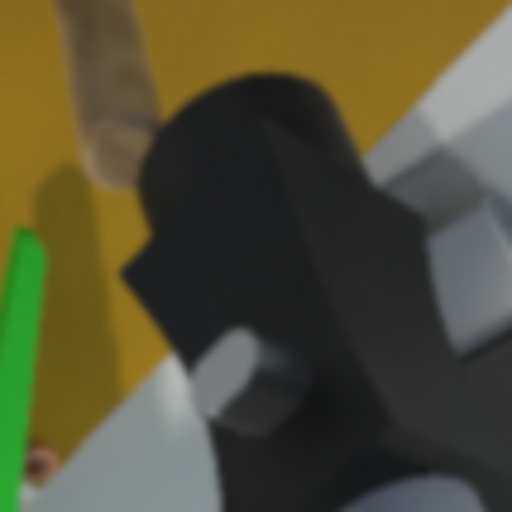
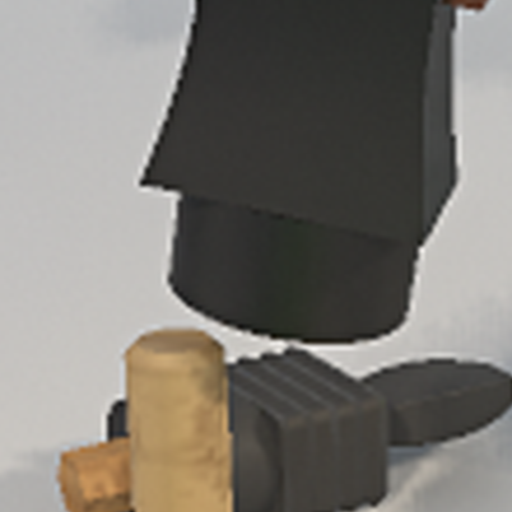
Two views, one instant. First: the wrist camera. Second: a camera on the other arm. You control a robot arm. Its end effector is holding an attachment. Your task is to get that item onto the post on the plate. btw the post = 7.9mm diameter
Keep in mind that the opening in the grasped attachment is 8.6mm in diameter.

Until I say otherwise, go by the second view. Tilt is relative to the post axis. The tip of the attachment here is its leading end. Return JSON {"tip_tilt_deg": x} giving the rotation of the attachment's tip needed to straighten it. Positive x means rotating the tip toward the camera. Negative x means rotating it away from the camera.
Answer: {"tip_tilt_deg": 3}

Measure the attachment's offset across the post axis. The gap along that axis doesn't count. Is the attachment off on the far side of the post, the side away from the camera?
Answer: Yes

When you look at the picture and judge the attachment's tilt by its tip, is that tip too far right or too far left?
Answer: The tip is too far left.

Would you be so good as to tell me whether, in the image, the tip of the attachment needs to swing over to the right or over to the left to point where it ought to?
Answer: It needs to swing 10° over to the right.

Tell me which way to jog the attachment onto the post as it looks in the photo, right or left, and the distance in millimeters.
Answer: Left, 9.1 millimeters

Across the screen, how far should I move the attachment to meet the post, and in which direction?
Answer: 9.1 mm to the left
